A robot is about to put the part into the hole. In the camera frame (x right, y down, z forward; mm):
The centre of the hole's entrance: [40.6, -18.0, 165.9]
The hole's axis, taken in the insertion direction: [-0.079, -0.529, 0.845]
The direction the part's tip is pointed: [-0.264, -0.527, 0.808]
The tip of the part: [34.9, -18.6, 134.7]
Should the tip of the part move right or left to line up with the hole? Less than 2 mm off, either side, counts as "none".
right
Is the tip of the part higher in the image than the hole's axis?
yes
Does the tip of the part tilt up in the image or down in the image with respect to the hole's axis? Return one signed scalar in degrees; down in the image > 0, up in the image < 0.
-1
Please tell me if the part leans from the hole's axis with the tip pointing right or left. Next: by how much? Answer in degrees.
left, 11°
